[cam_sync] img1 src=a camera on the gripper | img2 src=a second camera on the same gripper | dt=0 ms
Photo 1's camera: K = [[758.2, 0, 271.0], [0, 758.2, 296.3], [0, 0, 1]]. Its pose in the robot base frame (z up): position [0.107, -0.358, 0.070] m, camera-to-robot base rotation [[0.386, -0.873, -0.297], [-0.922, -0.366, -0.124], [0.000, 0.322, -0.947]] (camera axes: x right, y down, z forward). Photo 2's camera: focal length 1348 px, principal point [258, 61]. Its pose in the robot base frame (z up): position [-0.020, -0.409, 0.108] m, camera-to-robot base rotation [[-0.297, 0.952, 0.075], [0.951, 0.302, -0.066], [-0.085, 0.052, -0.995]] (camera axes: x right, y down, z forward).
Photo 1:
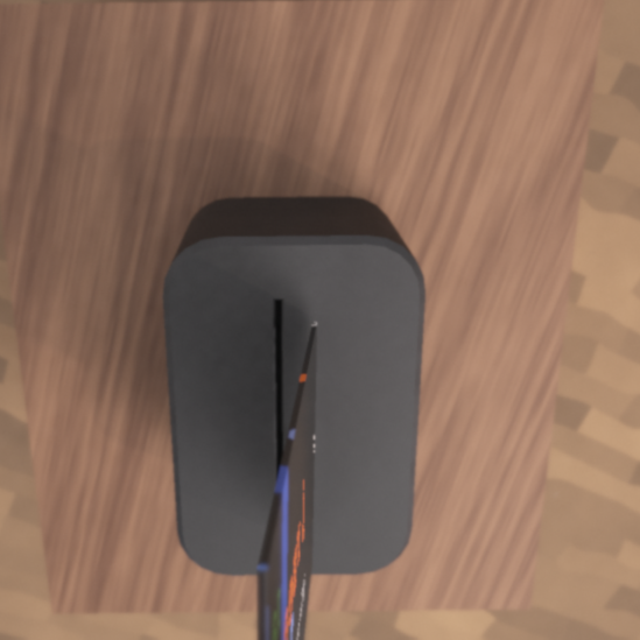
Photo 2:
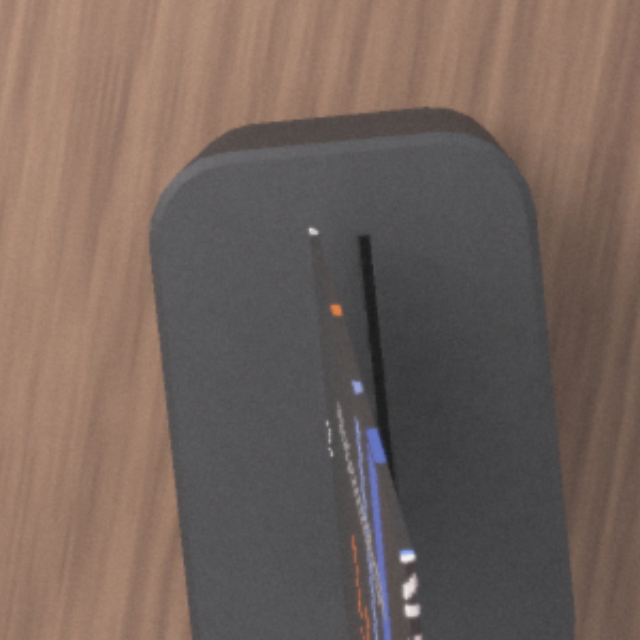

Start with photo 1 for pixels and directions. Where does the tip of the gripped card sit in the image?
[312, 447]

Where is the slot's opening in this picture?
[279, 422]

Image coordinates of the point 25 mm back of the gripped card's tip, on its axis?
[304, 506]

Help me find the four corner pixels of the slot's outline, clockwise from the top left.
[274, 304], [282, 304], [283, 527], [276, 527]

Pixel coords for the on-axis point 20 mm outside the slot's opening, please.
[280, 473]

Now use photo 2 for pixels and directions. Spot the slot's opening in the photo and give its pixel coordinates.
[384, 434]

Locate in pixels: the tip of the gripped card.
[330, 423]

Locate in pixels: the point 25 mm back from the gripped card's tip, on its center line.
[350, 511]

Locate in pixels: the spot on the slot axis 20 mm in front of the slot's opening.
[385, 488]

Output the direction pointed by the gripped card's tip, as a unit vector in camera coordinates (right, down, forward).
[-0.03, -0.14, 0.99]

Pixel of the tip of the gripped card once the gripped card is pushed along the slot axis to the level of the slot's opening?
[332, 413]

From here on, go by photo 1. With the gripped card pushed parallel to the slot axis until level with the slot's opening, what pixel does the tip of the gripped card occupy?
[311, 436]

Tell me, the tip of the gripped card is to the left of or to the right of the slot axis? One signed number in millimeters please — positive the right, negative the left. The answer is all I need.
6.6

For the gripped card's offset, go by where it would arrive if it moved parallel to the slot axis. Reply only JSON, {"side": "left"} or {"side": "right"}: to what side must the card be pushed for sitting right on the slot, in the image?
{"side": "left"}

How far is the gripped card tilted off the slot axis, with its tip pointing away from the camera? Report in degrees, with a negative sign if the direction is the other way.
5.9

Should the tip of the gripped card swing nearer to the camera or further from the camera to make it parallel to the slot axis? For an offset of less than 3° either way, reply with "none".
Nearer

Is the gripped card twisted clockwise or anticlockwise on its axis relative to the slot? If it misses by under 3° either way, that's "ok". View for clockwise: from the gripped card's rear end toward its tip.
ok

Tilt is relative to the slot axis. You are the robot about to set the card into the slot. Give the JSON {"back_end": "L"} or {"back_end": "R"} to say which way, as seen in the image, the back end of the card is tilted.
{"back_end": "L"}

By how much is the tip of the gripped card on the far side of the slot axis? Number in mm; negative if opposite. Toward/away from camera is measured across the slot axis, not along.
3.9

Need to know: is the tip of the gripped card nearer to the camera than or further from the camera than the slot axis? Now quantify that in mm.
3.9 mm further

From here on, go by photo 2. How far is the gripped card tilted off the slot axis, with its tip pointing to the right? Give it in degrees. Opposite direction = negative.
-7.0

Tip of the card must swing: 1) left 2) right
2
